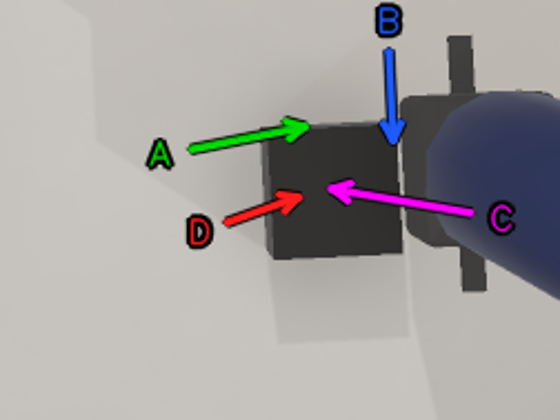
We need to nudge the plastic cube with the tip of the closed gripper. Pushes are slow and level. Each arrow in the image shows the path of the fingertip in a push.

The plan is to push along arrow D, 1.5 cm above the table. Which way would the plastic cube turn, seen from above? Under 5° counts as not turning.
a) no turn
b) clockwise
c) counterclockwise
a
